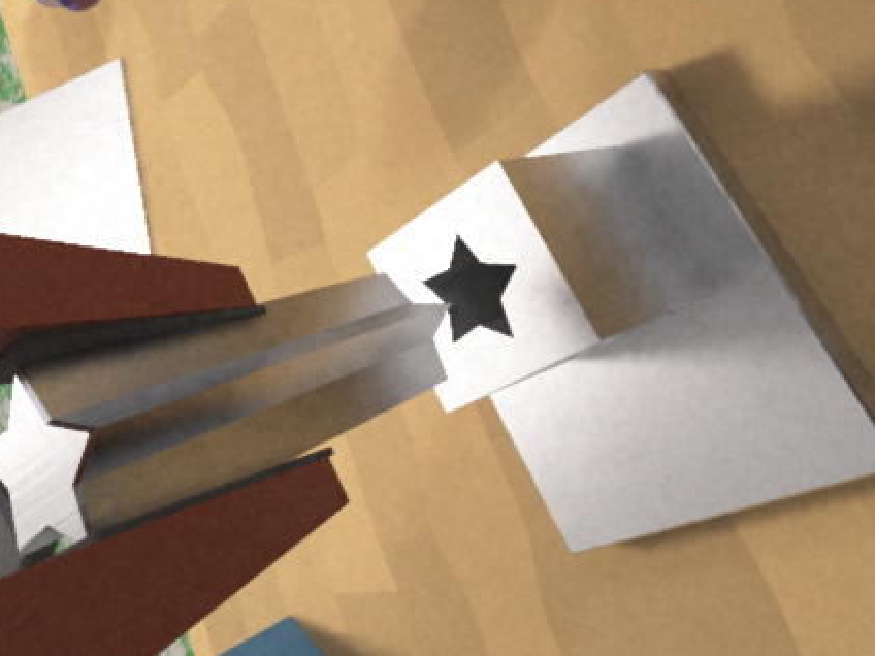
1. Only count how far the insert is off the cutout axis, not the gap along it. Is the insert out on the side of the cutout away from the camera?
Yes
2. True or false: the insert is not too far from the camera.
False
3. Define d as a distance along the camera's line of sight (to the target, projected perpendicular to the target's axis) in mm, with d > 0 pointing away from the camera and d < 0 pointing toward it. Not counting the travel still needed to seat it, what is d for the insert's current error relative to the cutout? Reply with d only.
2.1
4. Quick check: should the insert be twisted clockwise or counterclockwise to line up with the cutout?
clockwise
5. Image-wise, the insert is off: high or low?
Low
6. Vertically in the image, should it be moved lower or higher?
Higher
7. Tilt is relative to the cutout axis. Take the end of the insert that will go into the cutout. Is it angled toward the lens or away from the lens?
Away from the lens
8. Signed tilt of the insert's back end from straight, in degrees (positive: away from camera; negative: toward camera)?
-11°
